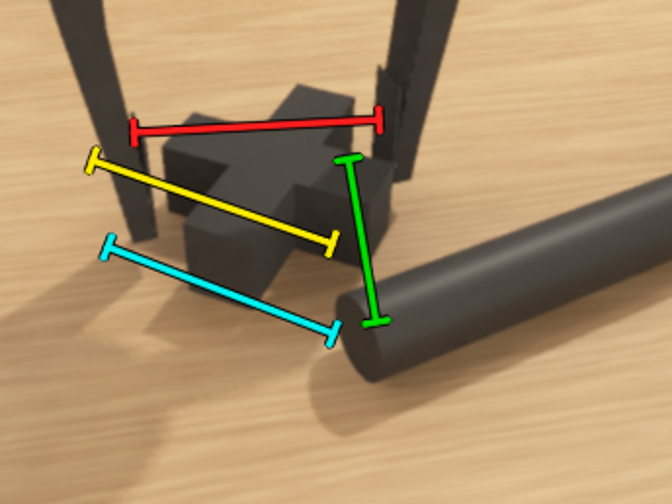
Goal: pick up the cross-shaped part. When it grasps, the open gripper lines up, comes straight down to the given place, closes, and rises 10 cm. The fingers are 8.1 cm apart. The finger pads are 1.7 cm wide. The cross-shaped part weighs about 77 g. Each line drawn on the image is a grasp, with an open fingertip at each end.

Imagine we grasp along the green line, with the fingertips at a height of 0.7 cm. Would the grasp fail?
Yes
